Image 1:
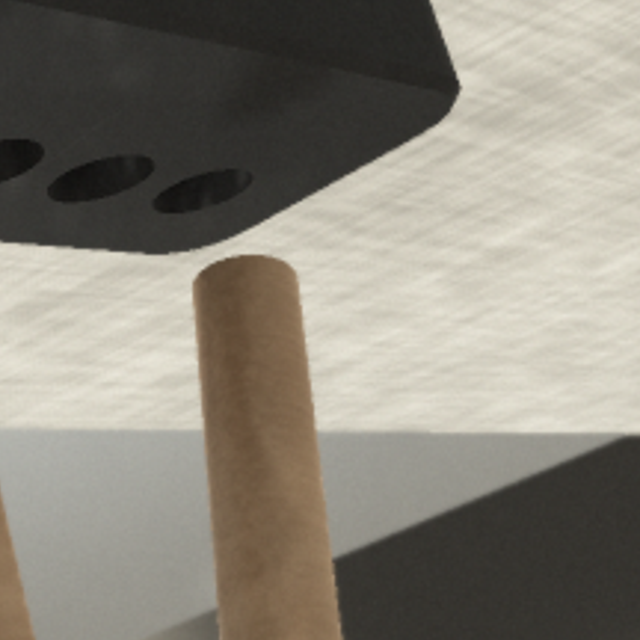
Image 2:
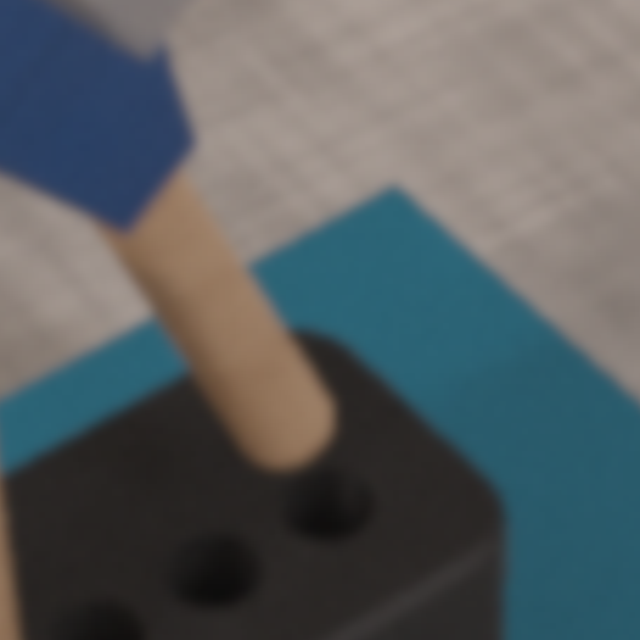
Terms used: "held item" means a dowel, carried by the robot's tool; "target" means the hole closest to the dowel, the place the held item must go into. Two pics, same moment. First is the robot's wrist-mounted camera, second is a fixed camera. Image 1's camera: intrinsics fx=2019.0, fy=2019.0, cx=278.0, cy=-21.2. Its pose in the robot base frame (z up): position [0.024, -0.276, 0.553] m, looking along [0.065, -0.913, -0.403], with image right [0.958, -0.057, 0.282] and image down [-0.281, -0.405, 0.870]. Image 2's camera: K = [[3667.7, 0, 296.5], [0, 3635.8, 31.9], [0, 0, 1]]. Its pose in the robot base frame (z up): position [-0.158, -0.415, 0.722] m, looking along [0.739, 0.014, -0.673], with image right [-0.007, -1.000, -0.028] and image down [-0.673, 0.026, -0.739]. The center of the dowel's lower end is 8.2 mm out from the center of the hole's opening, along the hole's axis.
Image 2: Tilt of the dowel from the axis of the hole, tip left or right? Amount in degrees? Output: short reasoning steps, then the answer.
Tip at (286, 424)
20 mm back along its center line: (195, 284)
If it were straight, that would be at (277, 239)
The difference has a component of 84.1 px left
At about 14.07 px/mm, that's 84.1 / 14.07 = 6.0 mm
Its rear end leans asin(6.0 / 20) = 17° that way, so its tip points right
Final answer: 17° right
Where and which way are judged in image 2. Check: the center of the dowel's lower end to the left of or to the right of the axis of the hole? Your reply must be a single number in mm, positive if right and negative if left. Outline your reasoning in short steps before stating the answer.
Tip at (286, 424), hole at (326, 504)
Gap along the axis ≈ 8.2 mm
Pushed straight in, it lands at (289, 495)
Its miss has a component of 36.8 px left
Scale that way ≈ 13.1 px/mm
Offset = 36.8 / 13.1 = 2.8 mm
Final answer: -2.8
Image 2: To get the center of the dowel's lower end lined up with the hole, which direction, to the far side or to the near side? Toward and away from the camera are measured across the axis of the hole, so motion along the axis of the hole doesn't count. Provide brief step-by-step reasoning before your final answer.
Image 2: tip at (286, 424), hole at (326, 504)
Image 1: tip at (245, 284), hole at (202, 191)
Let g be the gap along the axis, d the offset away from image 2's camera, and s the offset to the right in image 2
s ≈ -2.8 mm
In image 2 it looks 6.1 mm out along the axis: 0.65 g + 0.76 d + 0.01 s = 6.1
In image 1 it looks 6.9 mm out along the axis: 0.95 g - 0.01 d + 0.32 s = 6.9
Solving: g = 8.2 mm, d = 1.0 mm
Final answer: Near side
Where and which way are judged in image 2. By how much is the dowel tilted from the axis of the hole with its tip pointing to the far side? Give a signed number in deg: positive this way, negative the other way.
+9
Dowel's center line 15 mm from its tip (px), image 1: (265, 485)
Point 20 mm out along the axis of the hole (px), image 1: (282, 463)
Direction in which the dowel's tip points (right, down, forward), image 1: [-0.10, -0.75, 0.66]
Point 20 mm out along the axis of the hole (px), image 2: (320, 326)
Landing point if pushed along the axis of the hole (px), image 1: (212, 175)
